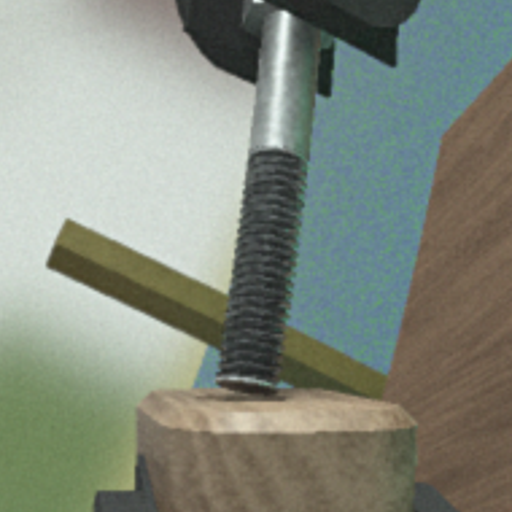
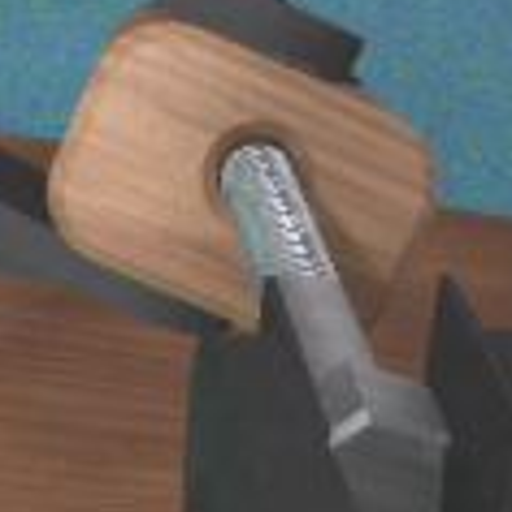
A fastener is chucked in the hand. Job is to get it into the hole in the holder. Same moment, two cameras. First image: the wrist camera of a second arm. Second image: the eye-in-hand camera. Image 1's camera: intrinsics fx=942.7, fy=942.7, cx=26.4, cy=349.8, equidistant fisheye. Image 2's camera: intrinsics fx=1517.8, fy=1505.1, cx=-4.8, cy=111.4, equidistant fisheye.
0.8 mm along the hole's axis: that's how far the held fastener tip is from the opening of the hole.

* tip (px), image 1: (246, 388)
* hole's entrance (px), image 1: (246, 397)
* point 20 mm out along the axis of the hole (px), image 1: (245, 170)
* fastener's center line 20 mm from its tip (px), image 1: (276, 177)
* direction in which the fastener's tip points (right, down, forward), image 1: [-0.19, 0.97, -0.17]
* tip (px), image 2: (256, 177)
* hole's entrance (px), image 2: (258, 177)
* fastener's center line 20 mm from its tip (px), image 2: (300, 299)
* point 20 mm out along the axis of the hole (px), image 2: (277, 228)
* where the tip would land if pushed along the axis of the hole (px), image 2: (255, 175)
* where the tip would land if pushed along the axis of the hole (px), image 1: (246, 398)

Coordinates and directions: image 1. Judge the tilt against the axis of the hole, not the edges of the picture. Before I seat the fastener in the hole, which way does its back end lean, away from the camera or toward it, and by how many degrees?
Away from the camera, by 13 degrees.

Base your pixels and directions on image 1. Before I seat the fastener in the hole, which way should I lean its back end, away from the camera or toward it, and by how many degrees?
Toward the camera, by 13 degrees.

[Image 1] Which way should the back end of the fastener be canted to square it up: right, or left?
It should be canted left.

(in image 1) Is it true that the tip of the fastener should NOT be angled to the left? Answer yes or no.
yes
